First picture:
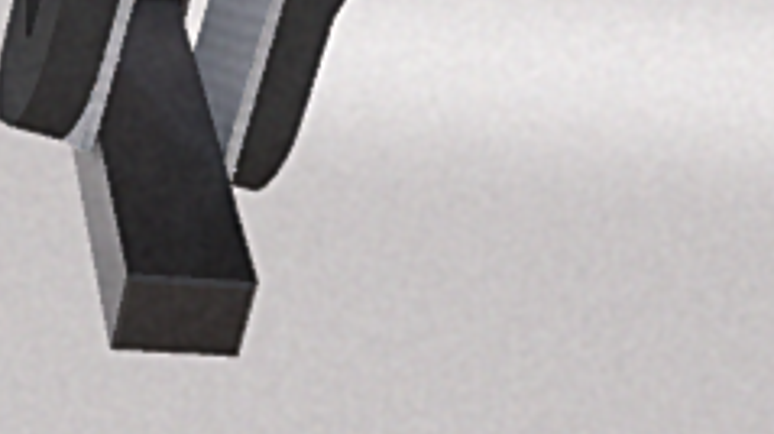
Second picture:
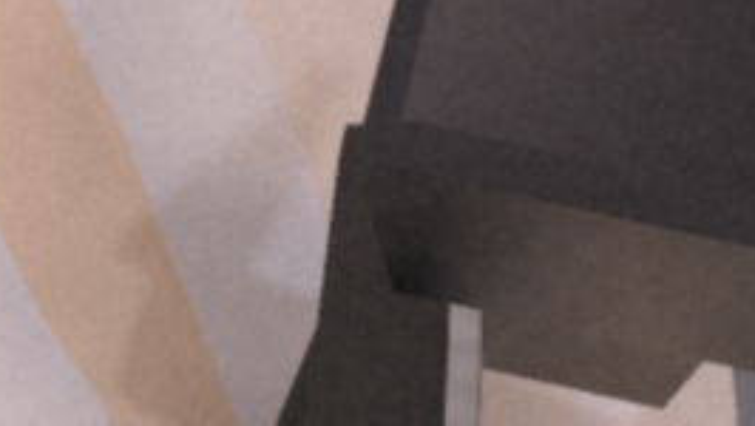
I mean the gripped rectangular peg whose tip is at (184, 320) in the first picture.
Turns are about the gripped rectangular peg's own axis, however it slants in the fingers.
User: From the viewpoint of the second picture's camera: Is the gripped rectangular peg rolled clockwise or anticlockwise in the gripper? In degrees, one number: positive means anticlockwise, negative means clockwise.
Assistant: -11.6
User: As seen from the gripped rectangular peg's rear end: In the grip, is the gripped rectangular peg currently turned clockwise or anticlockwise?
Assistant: Clockwise
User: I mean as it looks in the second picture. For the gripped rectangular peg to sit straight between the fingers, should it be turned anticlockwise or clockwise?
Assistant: Anticlockwise
